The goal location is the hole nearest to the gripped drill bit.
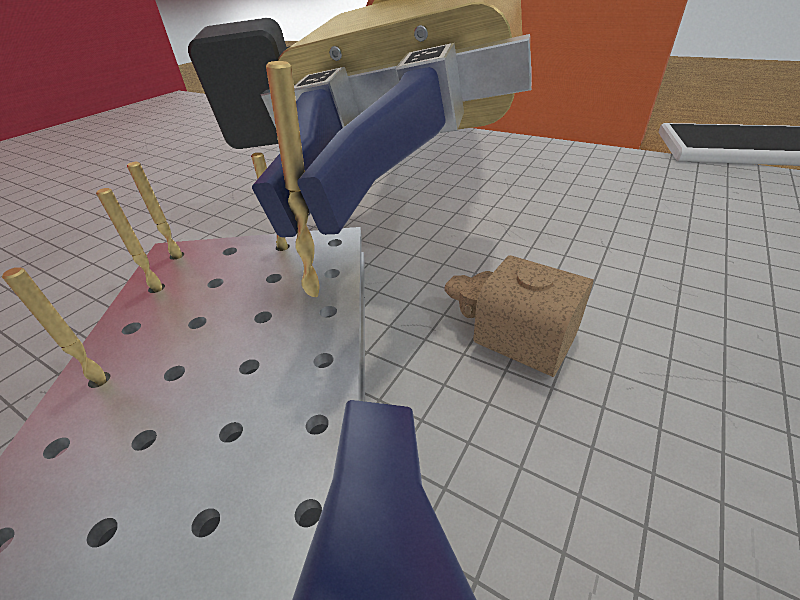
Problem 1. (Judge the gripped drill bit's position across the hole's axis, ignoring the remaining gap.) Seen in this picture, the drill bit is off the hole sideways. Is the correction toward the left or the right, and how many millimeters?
Toward the left, 1.5 mm
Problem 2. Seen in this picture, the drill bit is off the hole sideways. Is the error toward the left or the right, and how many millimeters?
Toward the right, 1.5 mm
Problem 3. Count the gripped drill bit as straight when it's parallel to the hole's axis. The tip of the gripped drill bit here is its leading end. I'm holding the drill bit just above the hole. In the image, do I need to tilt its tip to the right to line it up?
Yes
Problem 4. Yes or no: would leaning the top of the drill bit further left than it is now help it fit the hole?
yes
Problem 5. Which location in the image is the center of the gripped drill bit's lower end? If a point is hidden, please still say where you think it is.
(311, 293)
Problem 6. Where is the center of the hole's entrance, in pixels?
(323, 360)
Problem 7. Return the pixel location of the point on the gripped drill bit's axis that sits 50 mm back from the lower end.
(286, 120)
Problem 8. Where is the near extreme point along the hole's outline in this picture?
(325, 367)
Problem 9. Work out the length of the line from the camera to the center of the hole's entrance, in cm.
14.8 cm
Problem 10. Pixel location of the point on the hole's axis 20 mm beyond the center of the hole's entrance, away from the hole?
(312, 318)
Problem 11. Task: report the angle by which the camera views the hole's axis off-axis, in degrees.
44 degrees
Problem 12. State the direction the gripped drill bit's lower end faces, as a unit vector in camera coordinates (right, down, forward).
[-0.02, 0.77, 0.64]
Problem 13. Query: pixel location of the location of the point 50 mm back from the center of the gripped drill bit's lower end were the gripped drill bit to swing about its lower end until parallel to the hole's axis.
(269, 120)
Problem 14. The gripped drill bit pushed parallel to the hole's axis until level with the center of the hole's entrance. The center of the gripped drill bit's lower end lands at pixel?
(327, 360)
